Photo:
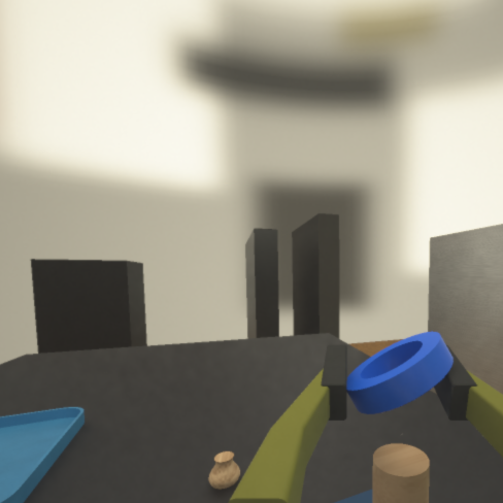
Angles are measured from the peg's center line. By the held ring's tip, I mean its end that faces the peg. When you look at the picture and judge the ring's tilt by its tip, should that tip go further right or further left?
The tip should go further left.
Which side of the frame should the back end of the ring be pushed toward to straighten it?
Right
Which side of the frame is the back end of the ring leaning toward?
Left
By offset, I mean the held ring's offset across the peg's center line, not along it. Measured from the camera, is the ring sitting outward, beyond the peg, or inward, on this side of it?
Inward
